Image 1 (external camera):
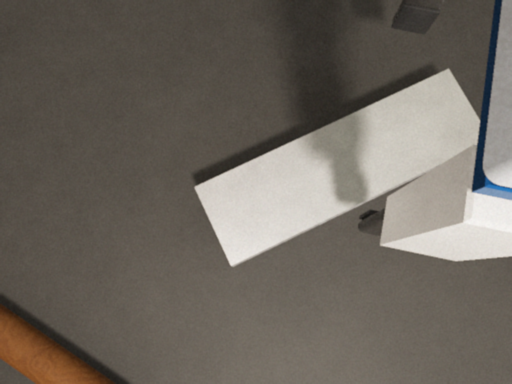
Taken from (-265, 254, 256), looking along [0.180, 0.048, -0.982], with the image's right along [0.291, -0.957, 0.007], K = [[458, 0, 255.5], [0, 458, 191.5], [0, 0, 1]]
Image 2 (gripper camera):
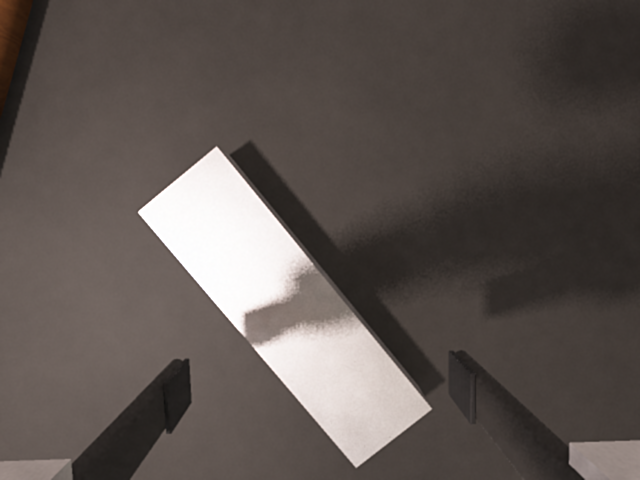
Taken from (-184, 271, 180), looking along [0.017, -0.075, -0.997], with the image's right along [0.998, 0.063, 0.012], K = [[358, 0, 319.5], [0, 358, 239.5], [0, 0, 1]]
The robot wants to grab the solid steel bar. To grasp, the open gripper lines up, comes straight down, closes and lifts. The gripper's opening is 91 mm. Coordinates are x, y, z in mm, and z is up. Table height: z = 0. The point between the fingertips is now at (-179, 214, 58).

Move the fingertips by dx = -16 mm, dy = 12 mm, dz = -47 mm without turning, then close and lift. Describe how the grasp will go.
It slips out of the fingers as they lift.
